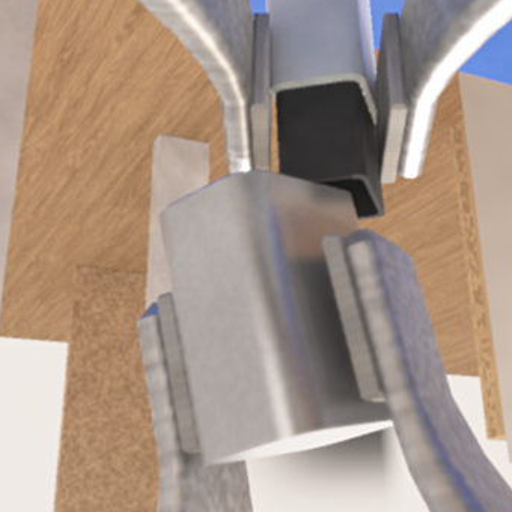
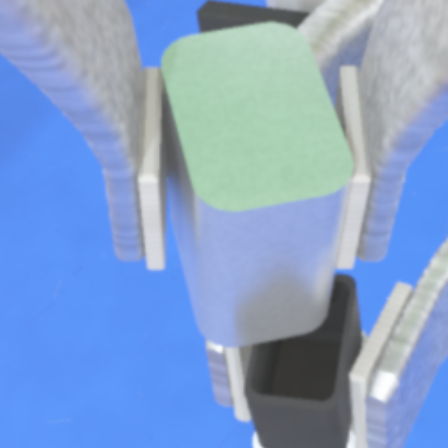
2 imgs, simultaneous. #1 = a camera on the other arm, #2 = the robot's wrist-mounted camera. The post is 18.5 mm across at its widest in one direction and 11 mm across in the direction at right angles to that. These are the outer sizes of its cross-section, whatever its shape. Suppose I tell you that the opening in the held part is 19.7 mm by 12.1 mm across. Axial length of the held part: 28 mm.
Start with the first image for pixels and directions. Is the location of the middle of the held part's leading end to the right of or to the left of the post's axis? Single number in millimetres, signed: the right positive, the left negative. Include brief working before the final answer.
Leading end at (258, 204), post at (334, 201)
Gap along the axis ≈ 2.2 mm
Pushed straight on, it lands at (257, 187)
Its miss has a component of 76.2 px to the left
Scale that way ≈ 7.92 px/mm
Offset = 76.2 / 7.92 = 9.6 mm
So: -9.6

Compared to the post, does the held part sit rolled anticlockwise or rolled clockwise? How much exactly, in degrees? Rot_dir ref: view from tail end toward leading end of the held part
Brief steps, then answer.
Across its leading end, its midline runs from (210, 227) to (309, 179)
Matched to the post, that would run from (197, 222) to (320, 185)
So it's rolled about 24° anticlockwise
So: 24° anticlockwise

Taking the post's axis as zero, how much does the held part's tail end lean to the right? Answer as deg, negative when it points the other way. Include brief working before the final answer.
Leading end at (258, 204)
20 mm back along its center line: (295, 368)
If it were straight, that would be at (264, 373)
The difference has a component of 31.7 px to the right
At about 8.86 px/mm, that's 31.7 / 8.86 = 3.6 mm
Its tail end leans asin(3.6 / 20) = 10° that way, so its leading end points to the left
So: 10

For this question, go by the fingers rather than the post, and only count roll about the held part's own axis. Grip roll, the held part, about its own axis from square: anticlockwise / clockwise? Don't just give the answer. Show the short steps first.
Across its leading end, its midline runs from (210, 227) to (309, 179)
Square in the fingers, that would run from (202, 225) to (316, 182)
So it's rolled about 13° anticlockwise
So: Anticlockwise

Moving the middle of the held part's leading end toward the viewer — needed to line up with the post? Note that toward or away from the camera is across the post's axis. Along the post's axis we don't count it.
No

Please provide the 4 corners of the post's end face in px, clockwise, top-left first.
(276, 184), (366, 173), (386, 216), (308, 225)

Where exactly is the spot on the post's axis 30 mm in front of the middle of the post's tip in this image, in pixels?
(352, 446)

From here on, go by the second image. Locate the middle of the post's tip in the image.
(301, 336)

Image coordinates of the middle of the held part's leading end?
(246, 258)

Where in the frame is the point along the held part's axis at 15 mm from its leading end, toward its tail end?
(250, 186)

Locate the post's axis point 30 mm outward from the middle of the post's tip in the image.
(268, 171)

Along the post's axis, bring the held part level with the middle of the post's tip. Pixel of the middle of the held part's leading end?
(249, 268)
